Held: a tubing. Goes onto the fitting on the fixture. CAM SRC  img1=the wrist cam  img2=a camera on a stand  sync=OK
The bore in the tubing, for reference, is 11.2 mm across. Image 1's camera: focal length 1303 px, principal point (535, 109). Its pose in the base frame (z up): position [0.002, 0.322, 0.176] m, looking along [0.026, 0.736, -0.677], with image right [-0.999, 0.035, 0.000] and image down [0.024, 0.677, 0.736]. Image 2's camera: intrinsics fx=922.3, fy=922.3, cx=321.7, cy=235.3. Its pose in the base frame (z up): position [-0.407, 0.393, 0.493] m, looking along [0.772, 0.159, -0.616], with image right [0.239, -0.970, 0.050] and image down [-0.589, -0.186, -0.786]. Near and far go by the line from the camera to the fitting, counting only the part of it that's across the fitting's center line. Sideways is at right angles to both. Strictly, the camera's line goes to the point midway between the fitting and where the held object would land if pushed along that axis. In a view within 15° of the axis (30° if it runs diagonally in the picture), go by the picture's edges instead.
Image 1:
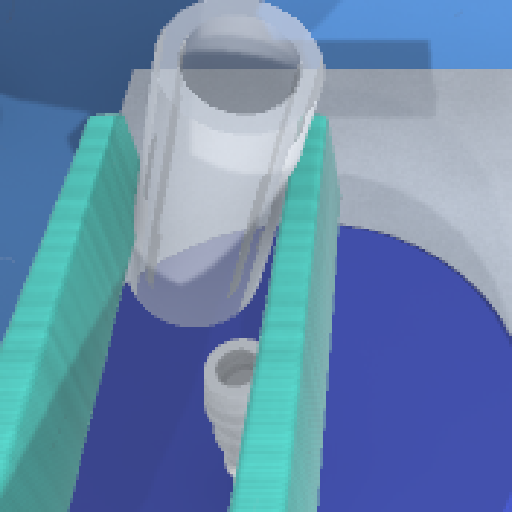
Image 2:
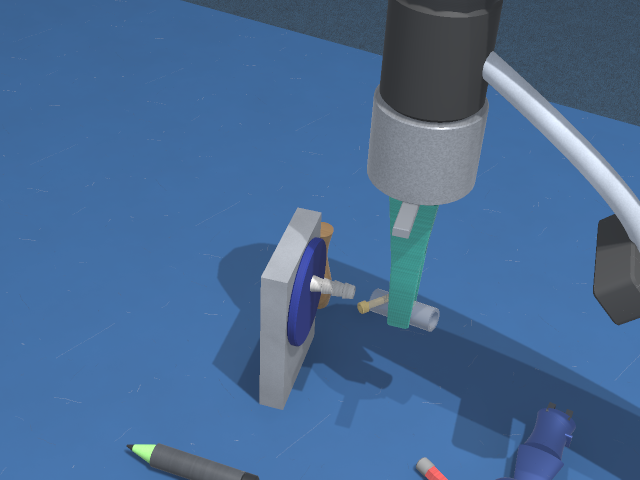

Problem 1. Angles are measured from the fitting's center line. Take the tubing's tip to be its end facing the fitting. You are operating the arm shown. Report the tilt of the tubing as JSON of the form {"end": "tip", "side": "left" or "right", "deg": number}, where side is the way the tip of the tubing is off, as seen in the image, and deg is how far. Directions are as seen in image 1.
{"end": "tip", "side": "left", "deg": 13}
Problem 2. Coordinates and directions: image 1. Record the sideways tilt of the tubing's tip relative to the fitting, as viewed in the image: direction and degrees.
Left, 13°
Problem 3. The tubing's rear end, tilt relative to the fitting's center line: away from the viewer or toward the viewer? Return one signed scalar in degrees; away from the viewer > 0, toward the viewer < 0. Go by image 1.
-15
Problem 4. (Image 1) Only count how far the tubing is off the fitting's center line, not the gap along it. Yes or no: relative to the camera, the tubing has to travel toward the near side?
Yes
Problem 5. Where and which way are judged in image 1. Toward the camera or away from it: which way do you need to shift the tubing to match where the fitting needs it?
Toward
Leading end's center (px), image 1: (194, 268)
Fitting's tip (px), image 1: (237, 367)
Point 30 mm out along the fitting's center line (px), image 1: (190, 221)
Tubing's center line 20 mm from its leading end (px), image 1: (212, 187)
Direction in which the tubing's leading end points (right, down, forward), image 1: [-0.30, 0.53, 0.79]
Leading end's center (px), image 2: (374, 299)
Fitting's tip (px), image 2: (354, 292)
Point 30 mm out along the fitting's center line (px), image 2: (398, 302)
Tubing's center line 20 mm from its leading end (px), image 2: (401, 308)
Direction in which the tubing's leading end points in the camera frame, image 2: [-0.83, -0.26, 0.50]
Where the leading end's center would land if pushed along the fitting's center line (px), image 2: (354, 295)
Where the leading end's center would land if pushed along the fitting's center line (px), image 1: (215, 330)
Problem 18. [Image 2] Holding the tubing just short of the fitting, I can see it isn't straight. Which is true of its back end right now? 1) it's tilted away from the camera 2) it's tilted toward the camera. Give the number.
2
